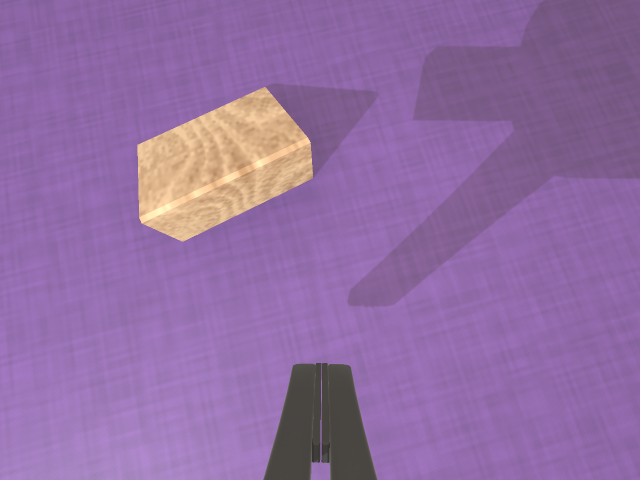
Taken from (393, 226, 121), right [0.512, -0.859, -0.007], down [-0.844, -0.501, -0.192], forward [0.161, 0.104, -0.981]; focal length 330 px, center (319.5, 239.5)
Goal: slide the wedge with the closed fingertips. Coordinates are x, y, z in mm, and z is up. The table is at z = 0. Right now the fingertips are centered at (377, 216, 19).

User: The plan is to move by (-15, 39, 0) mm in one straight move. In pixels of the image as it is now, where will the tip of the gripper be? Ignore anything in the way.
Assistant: (185, 343)

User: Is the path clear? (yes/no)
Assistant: yes
